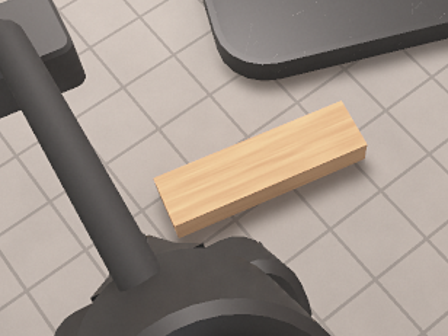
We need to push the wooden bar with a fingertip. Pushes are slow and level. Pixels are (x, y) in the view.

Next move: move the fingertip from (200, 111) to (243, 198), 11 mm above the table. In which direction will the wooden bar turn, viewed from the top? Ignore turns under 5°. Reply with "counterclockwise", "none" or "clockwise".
counterclockwise
